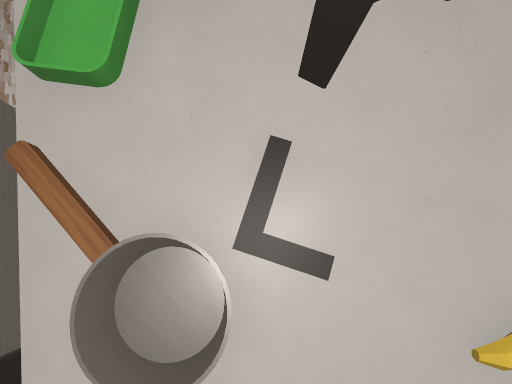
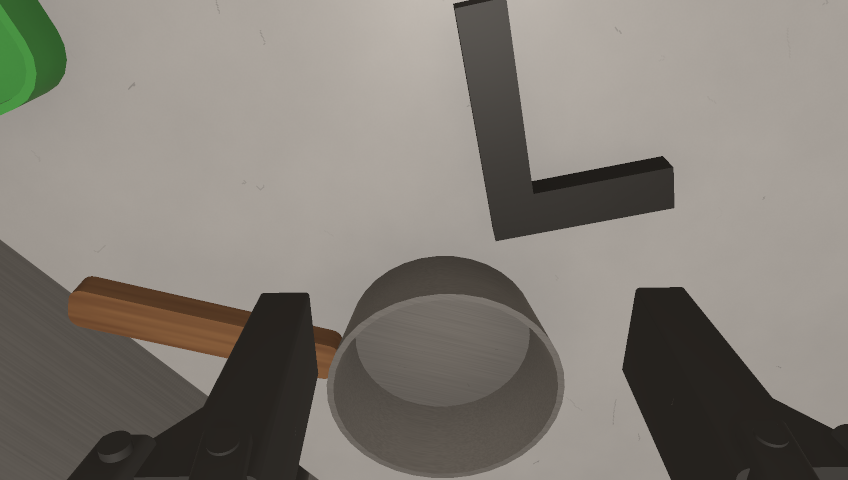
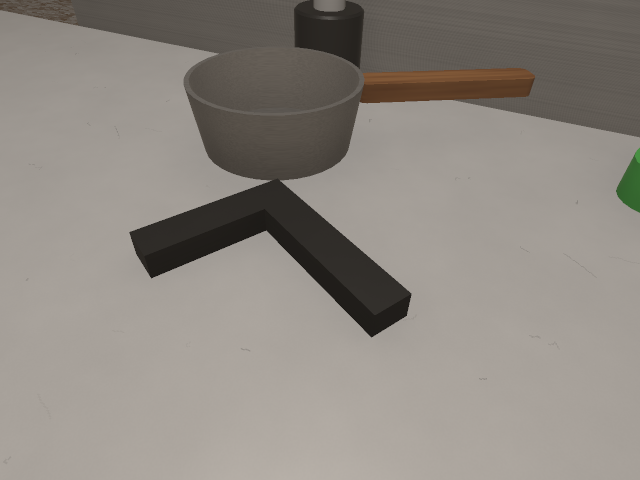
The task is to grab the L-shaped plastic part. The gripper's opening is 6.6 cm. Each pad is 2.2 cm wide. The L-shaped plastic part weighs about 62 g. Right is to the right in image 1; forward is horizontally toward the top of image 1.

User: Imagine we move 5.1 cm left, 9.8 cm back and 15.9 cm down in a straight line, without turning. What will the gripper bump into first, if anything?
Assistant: The pan
